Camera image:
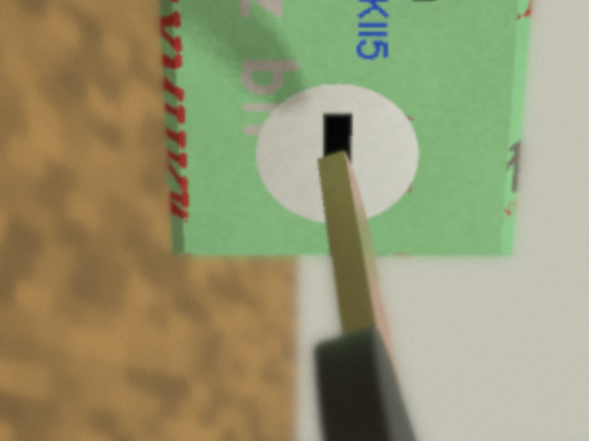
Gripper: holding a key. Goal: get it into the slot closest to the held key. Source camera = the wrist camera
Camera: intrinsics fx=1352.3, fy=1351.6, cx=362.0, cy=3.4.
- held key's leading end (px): (342, 182)
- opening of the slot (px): (337, 155)
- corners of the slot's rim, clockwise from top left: (323, 113), (352, 113), (351, 196), (322, 196)
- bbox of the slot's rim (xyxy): [322, 113, 352, 196]
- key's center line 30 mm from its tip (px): (382, 416)
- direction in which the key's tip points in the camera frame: [-0.09, -0.32, 0.94]
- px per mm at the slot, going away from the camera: 10.0
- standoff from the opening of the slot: 10.1 mm
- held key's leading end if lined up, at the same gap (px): (337, 222)
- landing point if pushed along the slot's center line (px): (342, 117)

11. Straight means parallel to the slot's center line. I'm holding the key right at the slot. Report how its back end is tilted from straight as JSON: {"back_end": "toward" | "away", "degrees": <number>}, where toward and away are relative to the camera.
{"back_end": "toward", "degrees": 6}

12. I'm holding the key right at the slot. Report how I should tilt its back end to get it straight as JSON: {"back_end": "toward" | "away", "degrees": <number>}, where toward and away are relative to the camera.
{"back_end": "away", "degrees": 6}

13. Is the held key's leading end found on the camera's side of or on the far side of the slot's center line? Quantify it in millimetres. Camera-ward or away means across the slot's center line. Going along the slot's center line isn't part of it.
camera's side, 3.7 mm

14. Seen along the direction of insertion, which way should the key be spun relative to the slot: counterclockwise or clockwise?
It should be spun clockwise.

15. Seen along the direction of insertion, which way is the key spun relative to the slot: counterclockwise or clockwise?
It's spun counterclockwise.

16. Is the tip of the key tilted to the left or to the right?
The tip is tilted to the left.

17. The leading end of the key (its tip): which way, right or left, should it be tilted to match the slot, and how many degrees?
Right, 4°
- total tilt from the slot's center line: 7 degrees
